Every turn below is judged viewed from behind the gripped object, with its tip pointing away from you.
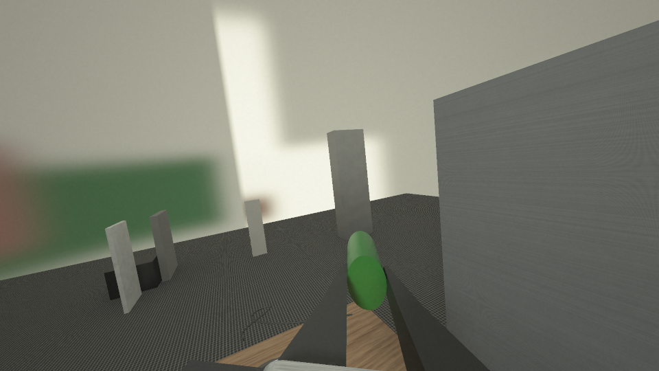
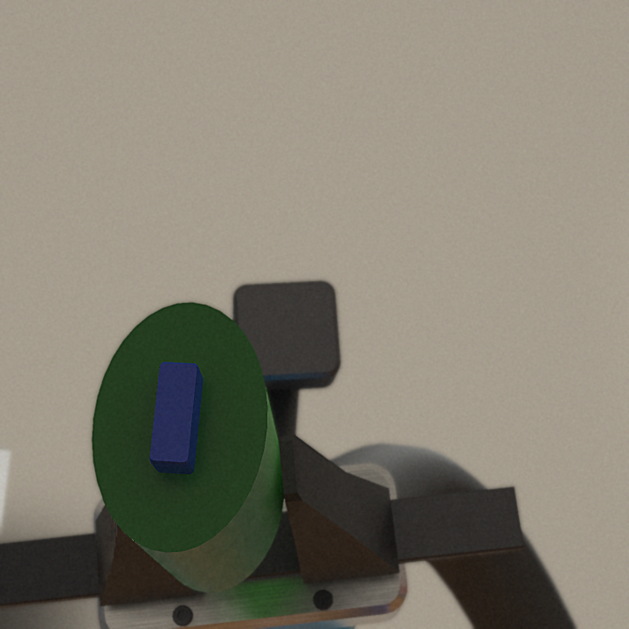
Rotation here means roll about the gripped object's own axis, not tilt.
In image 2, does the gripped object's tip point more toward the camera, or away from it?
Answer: toward

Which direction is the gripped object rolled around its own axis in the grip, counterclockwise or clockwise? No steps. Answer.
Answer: counterclockwise

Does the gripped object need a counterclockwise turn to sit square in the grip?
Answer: no
